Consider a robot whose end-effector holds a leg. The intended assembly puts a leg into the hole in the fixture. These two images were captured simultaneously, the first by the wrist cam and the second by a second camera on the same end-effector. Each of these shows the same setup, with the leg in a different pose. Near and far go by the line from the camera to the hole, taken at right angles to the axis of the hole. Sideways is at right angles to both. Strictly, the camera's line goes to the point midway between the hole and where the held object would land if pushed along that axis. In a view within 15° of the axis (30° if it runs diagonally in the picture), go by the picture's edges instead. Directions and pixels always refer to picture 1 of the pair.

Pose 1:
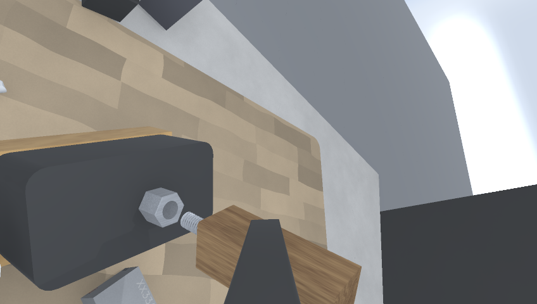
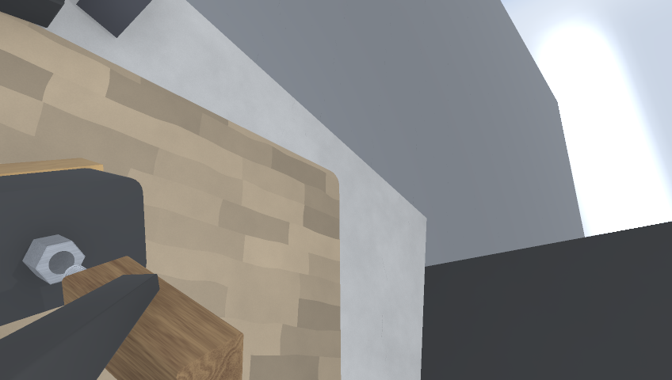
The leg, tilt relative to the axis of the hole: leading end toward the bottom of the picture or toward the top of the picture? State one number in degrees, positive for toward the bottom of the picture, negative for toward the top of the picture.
-6
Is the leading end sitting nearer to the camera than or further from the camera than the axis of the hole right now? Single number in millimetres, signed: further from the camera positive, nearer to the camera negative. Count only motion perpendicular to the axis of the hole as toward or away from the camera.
-1
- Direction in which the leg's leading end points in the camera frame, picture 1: [-0.80, -0.25, 0.55]

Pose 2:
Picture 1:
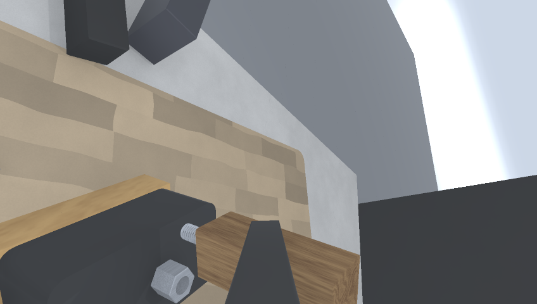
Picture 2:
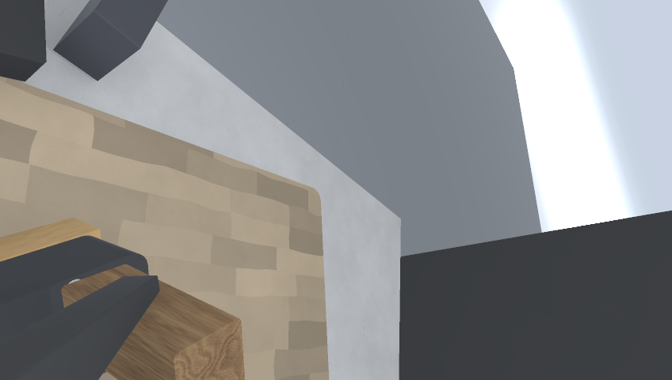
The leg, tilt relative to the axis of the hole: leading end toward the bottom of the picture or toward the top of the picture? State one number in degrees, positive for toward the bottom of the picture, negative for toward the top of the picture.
-1
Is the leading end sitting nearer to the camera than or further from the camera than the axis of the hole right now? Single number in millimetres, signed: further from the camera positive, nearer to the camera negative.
-22
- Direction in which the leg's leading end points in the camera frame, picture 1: [-0.81, -0.13, 0.58]

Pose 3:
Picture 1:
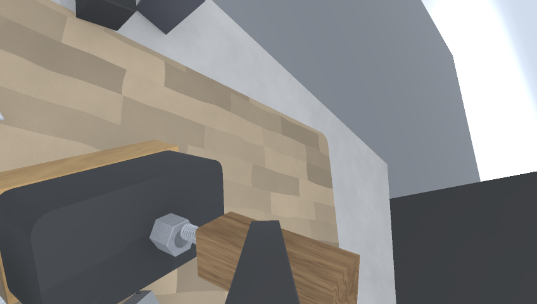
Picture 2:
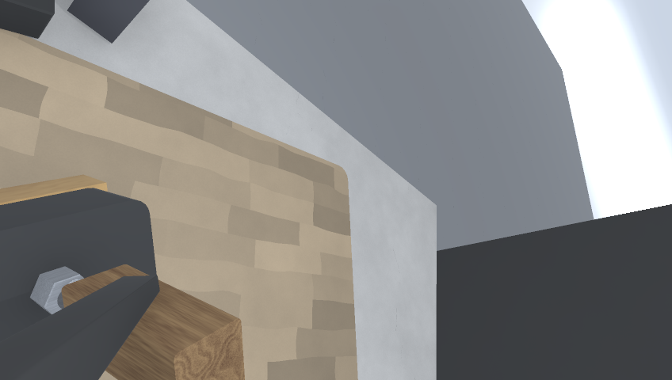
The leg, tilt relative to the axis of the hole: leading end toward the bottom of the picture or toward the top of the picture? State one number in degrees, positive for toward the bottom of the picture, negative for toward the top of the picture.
0
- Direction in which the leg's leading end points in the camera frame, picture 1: [-0.81, -0.13, 0.58]

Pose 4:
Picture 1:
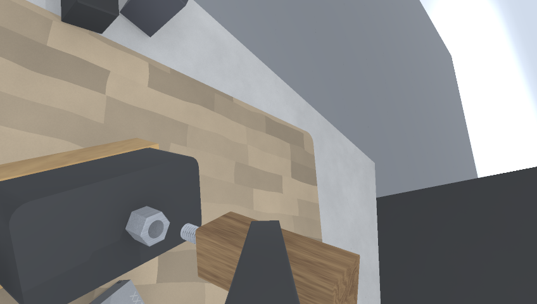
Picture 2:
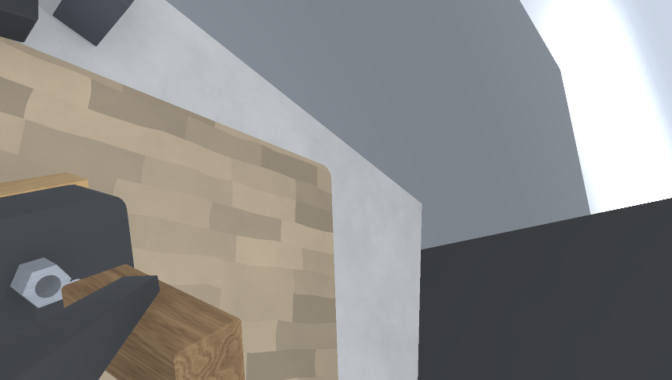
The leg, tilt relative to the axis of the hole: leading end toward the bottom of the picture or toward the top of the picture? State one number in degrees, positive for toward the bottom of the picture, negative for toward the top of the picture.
0
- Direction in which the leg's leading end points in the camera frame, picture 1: [-0.81, -0.13, 0.58]
